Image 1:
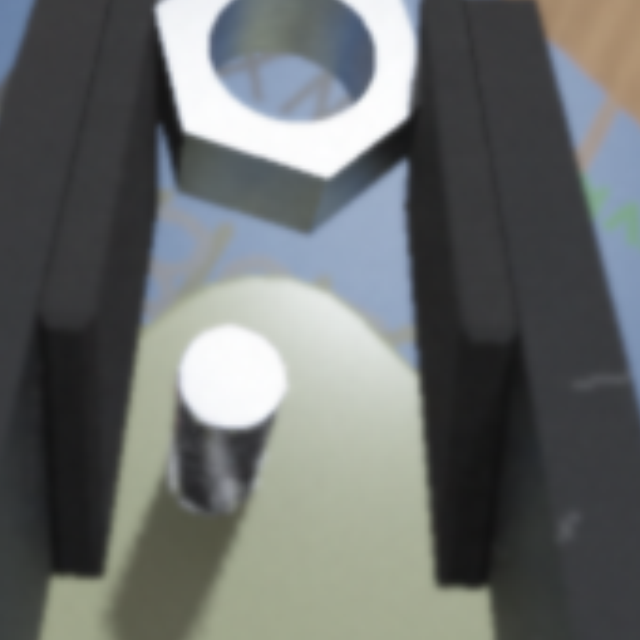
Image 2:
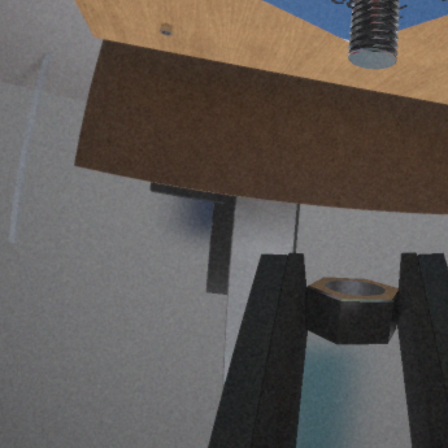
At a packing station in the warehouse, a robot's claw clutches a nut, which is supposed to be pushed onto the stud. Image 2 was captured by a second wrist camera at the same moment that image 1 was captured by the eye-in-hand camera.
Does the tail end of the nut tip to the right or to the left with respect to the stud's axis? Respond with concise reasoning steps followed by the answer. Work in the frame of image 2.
Leading end at (355, 287)
10 mm back along its center line: (348, 347)
If it were straight, that would be at (350, 349)
The difference has a component of 2.4 px to the left
At about 6.67 px/mm, that's 2.4 / 6.67 = 0.4 mm
Its tail end leans asin(0.4 / 10) = 2° that way, so its leading end points to the right
=> left

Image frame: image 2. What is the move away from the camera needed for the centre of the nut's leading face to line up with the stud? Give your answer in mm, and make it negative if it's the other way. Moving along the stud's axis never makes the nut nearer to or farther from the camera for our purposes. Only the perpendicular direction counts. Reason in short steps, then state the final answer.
Image 2: leading end at (355, 287), stud at (372, 60)
Image 1: leading end at (276, 120), stud at (231, 377)
Let g be the gap along the axis, d the offset away from image 2's camera, and s the offset to the right in image 2
s ≈ -0.2 mm
In image 2 it looks 33.4 mm out along the axis: 0.93 g + 0.38 d = 33.4
In image 1 it looks 14.2 mm out along the axis: 0.32 g + 0.93 d - 0.16 s = 14.2
Solving: g = 34.5 mm, d = 3.3 mm
=> -3.3

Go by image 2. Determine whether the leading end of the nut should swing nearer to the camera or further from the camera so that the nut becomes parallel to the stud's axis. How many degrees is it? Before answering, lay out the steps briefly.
If it were straight, the nut would be seen about 99° from end-on
It's seen about 104° from end-on
Its tail end leans 104 - 99 = 5° further from the camera, so its leading end points nearer to the camera
=> 5° further
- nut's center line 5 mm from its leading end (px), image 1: (288, 70)
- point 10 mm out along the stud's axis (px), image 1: (241, 330)
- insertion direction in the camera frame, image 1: [-0.10, 0.39, 0.91]
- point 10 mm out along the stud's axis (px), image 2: (368, 123)
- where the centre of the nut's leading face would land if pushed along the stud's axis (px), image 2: (370, 68)
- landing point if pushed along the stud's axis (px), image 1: (234, 333)

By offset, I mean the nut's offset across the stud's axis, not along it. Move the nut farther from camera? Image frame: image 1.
No
